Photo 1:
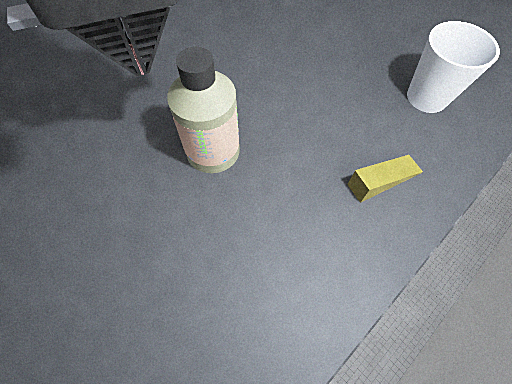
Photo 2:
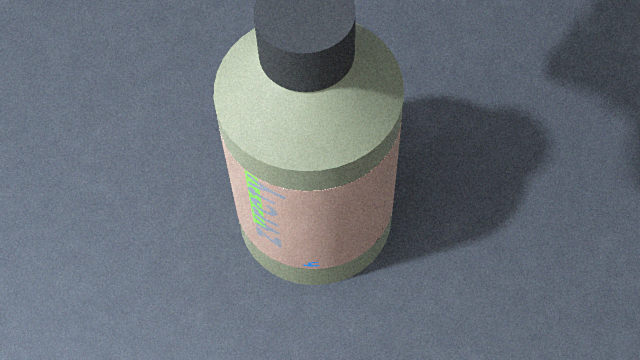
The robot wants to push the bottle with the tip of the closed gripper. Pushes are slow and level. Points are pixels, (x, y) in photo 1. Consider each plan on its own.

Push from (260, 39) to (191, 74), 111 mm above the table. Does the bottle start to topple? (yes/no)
yes

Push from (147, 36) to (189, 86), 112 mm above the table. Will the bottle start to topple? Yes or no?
Yes
